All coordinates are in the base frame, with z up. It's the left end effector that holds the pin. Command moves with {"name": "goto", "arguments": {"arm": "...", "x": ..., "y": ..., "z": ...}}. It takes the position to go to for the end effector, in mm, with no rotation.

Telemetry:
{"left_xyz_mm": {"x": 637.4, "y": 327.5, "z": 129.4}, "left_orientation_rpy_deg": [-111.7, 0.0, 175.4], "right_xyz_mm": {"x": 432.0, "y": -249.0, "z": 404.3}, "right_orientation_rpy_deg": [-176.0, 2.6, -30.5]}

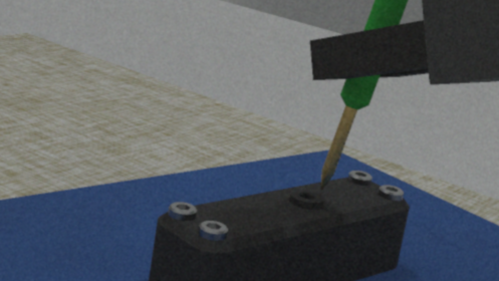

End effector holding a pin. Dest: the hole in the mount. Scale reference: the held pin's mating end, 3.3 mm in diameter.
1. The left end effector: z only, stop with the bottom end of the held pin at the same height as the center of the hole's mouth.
{"name": "goto", "arguments": {"arm": "left", "x": 637.4, "y": 327.5, "z": 126.8}}
